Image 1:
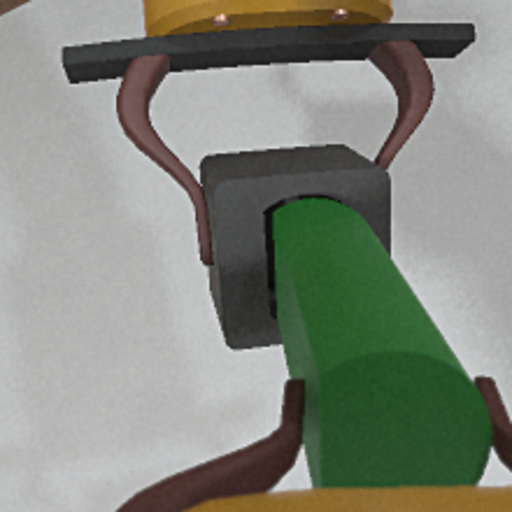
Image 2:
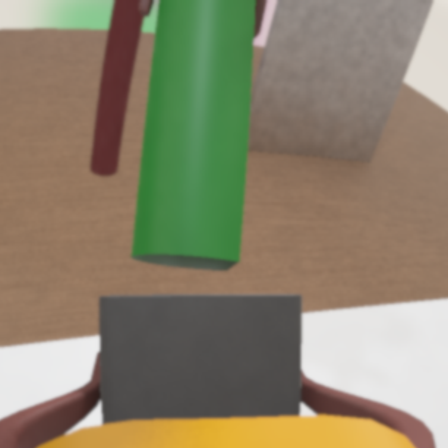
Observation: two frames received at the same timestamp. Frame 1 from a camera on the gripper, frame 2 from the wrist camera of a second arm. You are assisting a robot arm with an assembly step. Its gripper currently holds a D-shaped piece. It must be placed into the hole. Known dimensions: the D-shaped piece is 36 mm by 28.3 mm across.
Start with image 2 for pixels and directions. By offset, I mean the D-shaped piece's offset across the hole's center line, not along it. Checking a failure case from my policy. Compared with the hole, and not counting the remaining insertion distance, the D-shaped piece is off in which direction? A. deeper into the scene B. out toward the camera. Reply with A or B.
B

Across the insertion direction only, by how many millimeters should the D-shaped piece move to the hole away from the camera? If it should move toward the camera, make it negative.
+1.8 mm

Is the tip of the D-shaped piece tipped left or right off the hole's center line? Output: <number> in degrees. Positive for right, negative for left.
-6
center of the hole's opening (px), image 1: (306, 260)
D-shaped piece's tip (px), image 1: (313, 263)
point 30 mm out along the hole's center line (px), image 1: (332, 296)
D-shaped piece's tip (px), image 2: (195, 263)
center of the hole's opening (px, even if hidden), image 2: (195, 296)
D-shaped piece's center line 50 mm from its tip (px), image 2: (209, 97)
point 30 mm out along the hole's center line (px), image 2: (194, 191)
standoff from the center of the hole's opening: 9.1 mm
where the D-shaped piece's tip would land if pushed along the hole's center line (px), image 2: (196, 296)
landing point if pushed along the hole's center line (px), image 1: (306, 254)

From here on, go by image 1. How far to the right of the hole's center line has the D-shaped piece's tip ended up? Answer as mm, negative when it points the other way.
-0.1

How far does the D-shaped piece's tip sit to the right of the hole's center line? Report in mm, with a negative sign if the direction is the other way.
-0.1

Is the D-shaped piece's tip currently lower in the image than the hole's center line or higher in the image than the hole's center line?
higher

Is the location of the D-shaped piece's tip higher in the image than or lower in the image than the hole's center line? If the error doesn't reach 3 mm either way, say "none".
none
